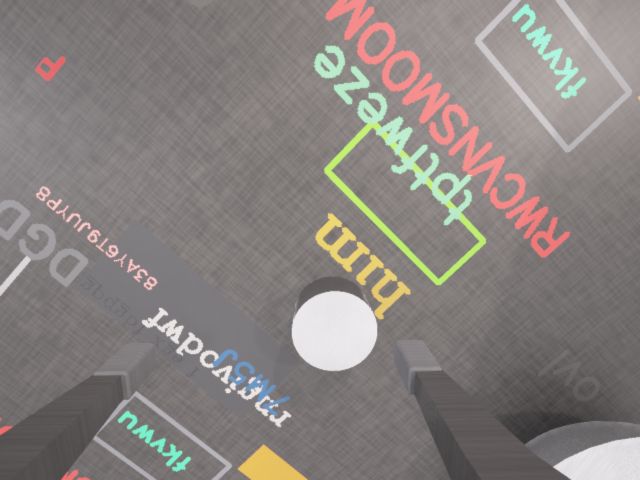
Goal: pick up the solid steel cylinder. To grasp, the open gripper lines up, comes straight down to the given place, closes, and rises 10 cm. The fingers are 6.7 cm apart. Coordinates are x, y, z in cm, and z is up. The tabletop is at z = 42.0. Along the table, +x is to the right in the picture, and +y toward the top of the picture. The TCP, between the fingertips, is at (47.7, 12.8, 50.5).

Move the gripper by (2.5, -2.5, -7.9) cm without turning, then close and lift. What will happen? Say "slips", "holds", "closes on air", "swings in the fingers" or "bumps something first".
holds

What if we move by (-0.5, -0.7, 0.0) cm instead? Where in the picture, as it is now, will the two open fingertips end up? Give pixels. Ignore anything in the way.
(140, 377) and (375, 373)

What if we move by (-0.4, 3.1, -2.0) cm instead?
(164, 232) and (371, 231)

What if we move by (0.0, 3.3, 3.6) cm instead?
(29, 283) and (458, 280)

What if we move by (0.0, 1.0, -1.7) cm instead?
(177, 299) and (382, 297)

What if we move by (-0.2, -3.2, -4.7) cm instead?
(207, 363) and (359, 361)

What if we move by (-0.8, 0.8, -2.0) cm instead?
(158, 300) and (357, 298)

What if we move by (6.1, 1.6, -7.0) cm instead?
(348, 245) and (485, 245)
